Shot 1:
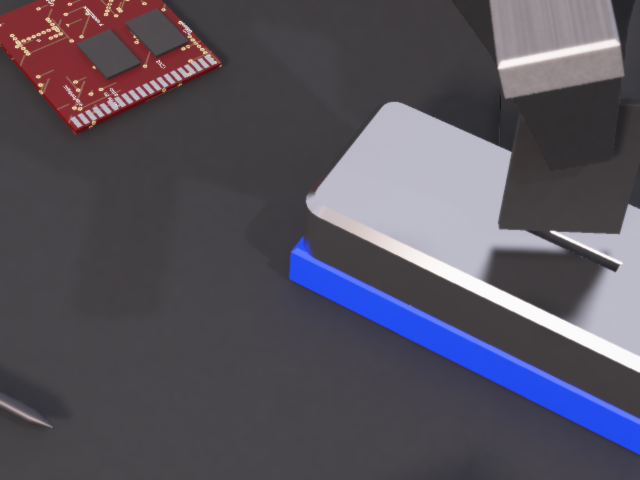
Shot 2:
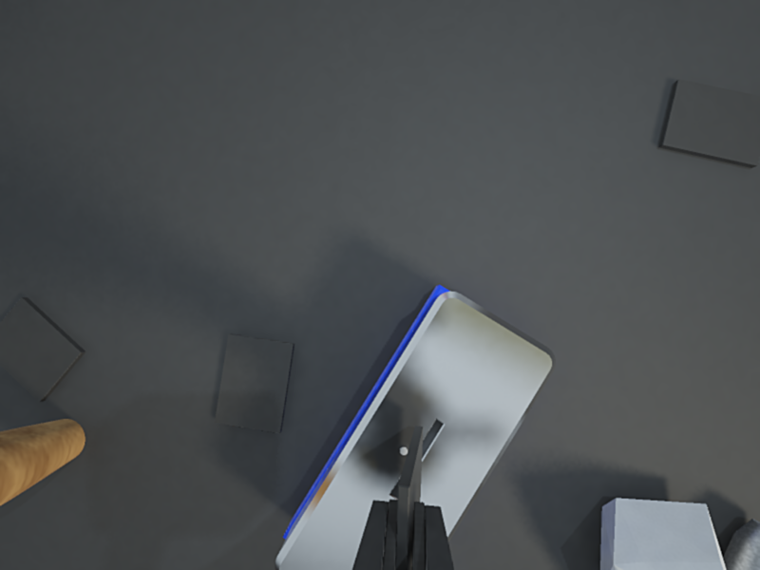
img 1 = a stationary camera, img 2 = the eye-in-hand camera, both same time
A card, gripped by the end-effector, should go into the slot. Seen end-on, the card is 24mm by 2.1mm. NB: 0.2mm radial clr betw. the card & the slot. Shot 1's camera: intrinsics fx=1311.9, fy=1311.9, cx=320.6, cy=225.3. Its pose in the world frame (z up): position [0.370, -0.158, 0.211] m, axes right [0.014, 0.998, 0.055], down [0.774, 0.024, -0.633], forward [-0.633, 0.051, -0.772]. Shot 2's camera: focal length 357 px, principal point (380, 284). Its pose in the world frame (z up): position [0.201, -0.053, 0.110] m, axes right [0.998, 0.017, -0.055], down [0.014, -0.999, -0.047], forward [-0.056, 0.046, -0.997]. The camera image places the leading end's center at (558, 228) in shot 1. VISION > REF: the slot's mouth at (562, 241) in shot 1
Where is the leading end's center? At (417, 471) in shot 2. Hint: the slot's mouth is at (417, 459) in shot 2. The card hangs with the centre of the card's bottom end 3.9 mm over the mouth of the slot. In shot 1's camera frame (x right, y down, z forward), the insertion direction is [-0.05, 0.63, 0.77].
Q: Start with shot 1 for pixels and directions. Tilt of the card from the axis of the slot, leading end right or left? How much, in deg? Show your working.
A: Leading end at (558, 228)
10 mm back along its center line: (567, 190)
If it were straight, that would be at (568, 196)
The difference has a component of 2.6 px left
At about 5.27 px/mm, that's 2.6 / 5.27 = 0.5 mm
Its back end leans asin(0.5 / 10) = 3° that way, so its leading end points right
=> 3° right
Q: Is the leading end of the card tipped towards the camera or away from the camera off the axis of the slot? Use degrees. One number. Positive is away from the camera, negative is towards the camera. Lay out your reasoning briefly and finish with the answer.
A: If it were straight, the card would be seen about 41° from end-on
It's seen about 49° from end-on
Its back end leans 49 - 41 = 8° away from the camera, so its leading end points towards the camera
=> -8
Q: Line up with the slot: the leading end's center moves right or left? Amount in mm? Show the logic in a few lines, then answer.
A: Leading end at (558, 228), slot at (562, 241)
Gap along the axis ≈ 3.9 mm
Pushed straight in, it lands at (554, 241)
Its miss has a component of 7.2 px left
Scale that way ≈ 5.07 px/mm
Offset = 7.2 / 5.07 = 1.4 mm
=> 1.4 mm right
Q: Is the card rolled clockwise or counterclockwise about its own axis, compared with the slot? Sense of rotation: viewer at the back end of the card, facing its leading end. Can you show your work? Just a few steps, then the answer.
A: Across its leading end, its midline runs from (498, 226) to (618, 231)
Matched to the slot, that would run from (503, 206) to (615, 251)
So it's rolled about 30° counterclockwise
=> Counterclockwise
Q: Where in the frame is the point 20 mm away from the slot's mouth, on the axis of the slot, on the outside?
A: (583, 175)
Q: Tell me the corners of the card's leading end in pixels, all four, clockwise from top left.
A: (497, 222), (617, 227), (619, 234), (498, 230)
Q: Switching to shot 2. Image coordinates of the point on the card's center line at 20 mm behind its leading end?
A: (409, 515)
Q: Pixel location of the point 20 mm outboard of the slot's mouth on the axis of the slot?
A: (421, 499)
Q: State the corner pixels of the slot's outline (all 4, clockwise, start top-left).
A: (436, 419), (443, 424), (397, 499), (390, 494)
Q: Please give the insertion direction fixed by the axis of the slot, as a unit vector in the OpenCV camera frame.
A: [0.06, 0.05, 1.00]
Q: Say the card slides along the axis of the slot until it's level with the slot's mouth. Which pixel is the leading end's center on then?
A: (416, 464)
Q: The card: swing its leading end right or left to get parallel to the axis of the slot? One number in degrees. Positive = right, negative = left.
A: -8
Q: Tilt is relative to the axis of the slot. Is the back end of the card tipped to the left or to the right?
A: left
